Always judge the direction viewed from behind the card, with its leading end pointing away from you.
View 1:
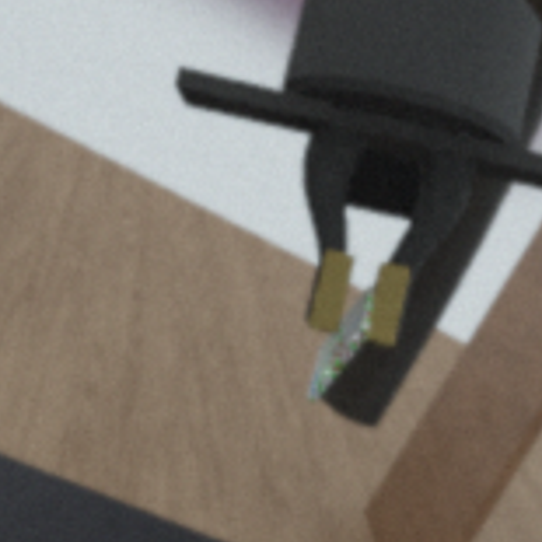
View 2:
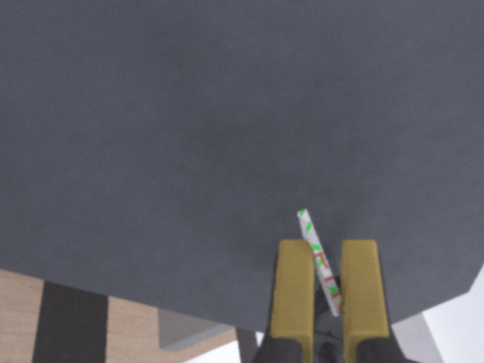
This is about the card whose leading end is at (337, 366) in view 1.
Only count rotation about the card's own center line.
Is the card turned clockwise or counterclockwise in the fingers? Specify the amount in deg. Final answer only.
counterclockwise, 23 deg
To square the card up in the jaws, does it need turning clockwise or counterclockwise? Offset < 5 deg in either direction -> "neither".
clockwise
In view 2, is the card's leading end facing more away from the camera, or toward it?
away
